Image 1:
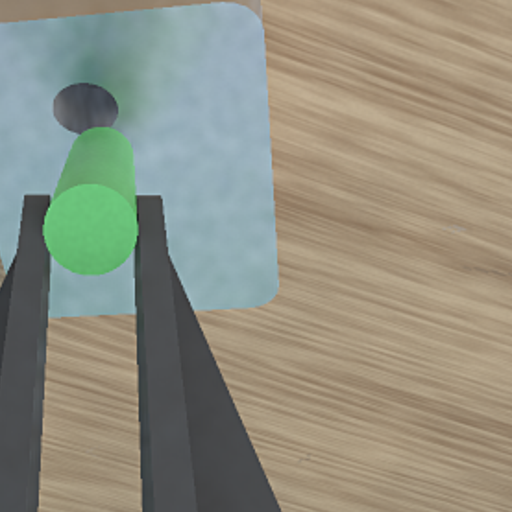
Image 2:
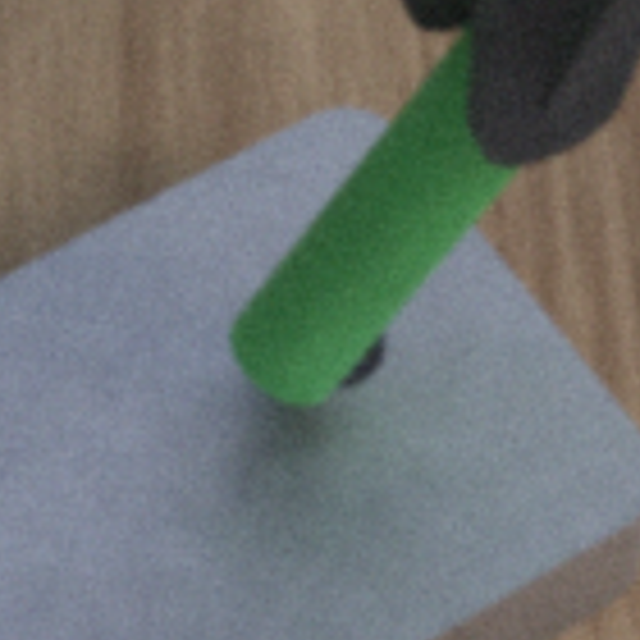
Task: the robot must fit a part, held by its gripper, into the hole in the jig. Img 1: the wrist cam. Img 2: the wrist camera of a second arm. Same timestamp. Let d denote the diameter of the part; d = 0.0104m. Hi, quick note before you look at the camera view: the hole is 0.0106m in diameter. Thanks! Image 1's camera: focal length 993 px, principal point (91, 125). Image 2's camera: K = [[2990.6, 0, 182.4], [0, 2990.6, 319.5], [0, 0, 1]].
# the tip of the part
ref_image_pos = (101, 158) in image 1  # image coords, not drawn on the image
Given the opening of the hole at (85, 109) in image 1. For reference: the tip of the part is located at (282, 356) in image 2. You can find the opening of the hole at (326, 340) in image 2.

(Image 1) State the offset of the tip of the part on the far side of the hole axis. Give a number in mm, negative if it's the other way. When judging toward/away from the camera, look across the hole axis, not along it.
5.3
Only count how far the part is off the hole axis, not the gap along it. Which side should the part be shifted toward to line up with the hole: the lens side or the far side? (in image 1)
the lens side
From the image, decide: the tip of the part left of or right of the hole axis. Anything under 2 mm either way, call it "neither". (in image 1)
Right
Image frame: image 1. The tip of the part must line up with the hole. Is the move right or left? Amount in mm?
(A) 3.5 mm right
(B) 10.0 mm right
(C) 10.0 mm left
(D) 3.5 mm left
D
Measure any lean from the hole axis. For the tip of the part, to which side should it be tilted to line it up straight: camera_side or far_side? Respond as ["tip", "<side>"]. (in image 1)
["tip", "camera_side"]
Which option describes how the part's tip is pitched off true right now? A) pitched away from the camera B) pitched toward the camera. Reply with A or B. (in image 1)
A
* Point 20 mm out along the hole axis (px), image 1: (75, 194)
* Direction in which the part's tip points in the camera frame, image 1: [0.04, -0.13, 0.99]
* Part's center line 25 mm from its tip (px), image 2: (435, 169)
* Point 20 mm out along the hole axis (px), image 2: (328, 214)
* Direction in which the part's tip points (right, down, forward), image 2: [-0.47, 0.61, 0.64]
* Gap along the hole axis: 5.6 mm
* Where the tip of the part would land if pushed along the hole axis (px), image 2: (282, 389)
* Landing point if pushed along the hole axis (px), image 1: (103, 136)
